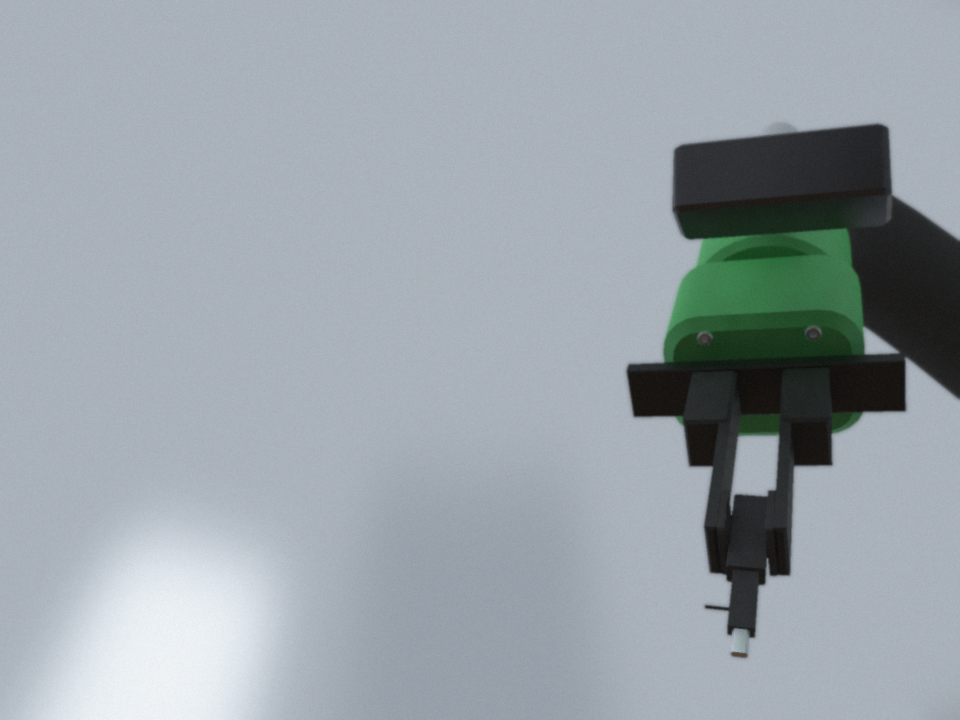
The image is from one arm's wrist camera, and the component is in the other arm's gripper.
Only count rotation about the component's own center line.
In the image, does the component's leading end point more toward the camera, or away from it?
toward
